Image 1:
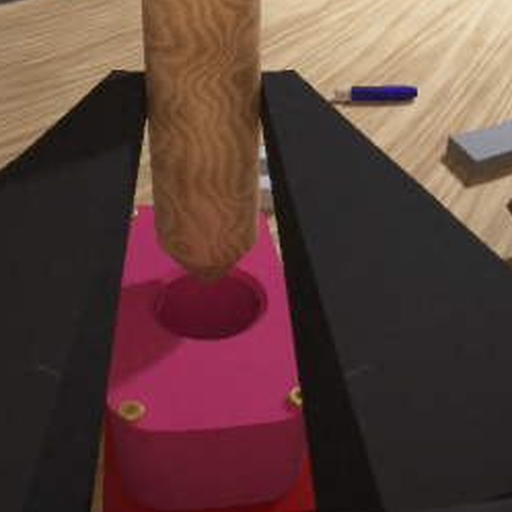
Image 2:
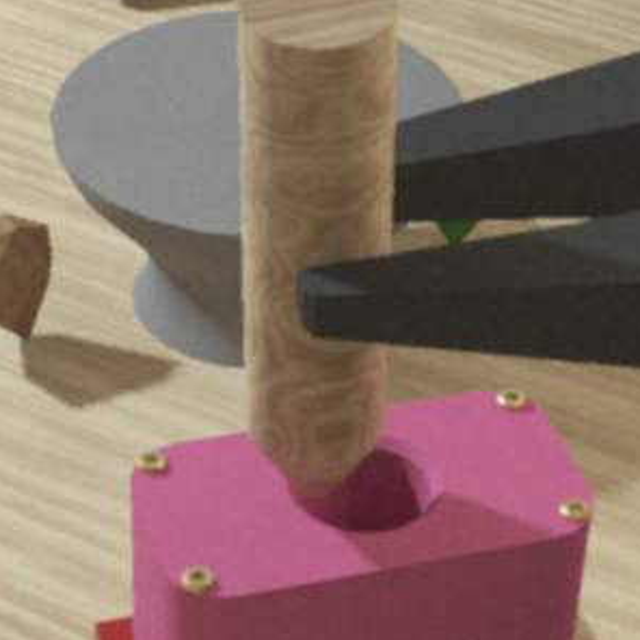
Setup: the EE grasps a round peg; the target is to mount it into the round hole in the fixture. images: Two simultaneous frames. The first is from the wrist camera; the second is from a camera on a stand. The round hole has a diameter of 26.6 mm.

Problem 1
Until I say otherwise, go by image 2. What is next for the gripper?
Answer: Shift the round peg 9.7 mm right and 2.1 mm away from the camera. Then push it straight in.
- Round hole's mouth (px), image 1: (207, 299)
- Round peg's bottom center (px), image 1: (208, 274)
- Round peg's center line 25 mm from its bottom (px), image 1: (206, 206)
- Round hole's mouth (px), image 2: (364, 481)
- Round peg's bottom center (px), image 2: (314, 485)
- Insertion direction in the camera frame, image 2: [0.01, 0.71, 0.71]
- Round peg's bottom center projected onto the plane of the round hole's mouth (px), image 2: (314, 486)
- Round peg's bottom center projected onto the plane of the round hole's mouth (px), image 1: (208, 275)
